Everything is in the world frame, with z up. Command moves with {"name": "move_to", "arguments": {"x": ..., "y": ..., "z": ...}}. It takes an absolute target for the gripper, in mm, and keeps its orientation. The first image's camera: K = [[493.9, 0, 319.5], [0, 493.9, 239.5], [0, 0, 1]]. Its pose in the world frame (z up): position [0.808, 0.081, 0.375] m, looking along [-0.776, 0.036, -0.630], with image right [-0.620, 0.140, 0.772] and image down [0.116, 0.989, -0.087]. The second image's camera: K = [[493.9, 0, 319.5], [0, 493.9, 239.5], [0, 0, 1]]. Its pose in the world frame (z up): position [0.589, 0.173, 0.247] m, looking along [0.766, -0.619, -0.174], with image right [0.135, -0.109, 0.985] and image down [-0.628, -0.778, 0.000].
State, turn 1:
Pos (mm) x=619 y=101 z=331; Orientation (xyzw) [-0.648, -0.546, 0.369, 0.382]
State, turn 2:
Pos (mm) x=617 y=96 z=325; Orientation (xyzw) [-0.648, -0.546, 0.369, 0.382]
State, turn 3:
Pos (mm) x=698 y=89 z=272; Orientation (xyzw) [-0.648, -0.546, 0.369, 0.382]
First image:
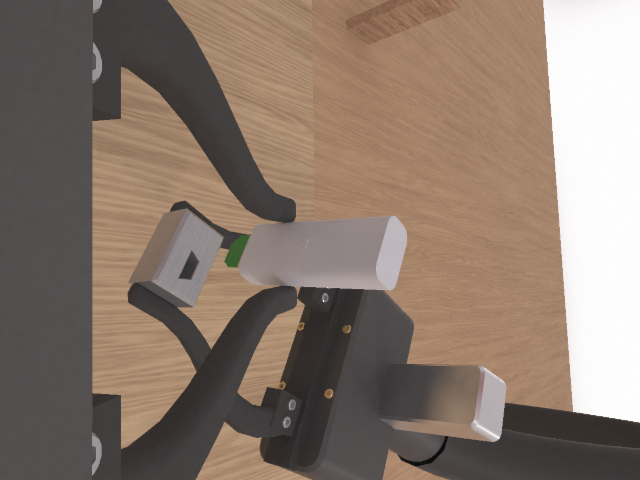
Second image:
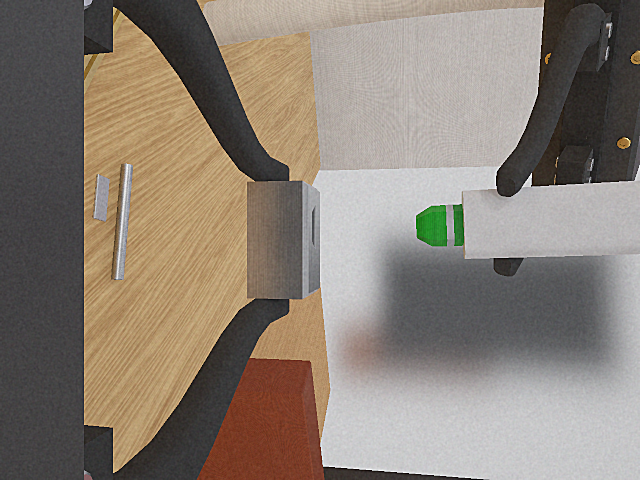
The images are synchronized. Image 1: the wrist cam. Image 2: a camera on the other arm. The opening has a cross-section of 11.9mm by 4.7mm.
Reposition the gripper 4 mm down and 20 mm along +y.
{"name": "move_to", "arguments": {"x": 698, "y": 109, "z": 268}}
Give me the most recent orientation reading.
[-0.648, -0.546, 0.369, 0.382]
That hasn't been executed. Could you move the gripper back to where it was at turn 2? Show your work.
Now at x=698 y=89 z=272
Move by x=-81 y=7 z=53
x: 698 - 81 = 617
y: 89 + 7 = 96
z: 272 + 53 = 325
Answer: {"name": "move_to", "arguments": {"x": 617, "y": 96, "z": 325}}
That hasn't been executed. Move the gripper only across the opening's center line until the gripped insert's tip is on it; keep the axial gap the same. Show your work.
Now at x=698 y=89 z=272
Move by x=-4 y=3 z=0
x: 698 - 4 = 694
y: 89 + 3 = 92
z: 272 + 0 = 272
Answer: {"name": "move_to", "arguments": {"x": 694, "y": 92, "z": 272}}
